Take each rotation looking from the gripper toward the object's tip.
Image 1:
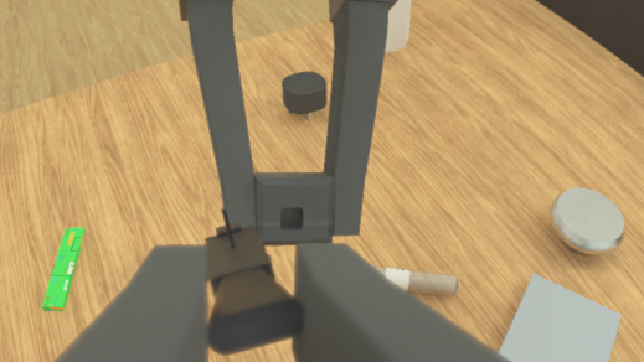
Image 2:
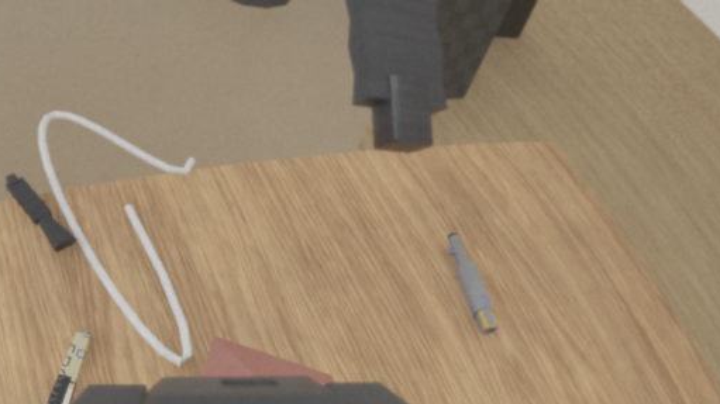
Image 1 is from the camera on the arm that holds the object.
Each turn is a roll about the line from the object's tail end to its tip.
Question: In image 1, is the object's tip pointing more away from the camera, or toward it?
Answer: Away
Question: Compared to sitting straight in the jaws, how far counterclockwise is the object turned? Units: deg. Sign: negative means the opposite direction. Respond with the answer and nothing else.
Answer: +14
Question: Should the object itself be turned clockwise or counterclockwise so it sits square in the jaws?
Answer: Clockwise
